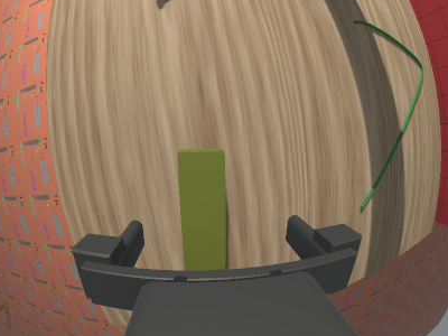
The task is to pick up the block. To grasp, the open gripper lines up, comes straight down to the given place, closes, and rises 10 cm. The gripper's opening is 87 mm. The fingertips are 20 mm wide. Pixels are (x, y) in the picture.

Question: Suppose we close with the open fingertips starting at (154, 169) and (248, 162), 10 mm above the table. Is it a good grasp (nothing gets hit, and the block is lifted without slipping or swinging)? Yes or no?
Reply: Yes
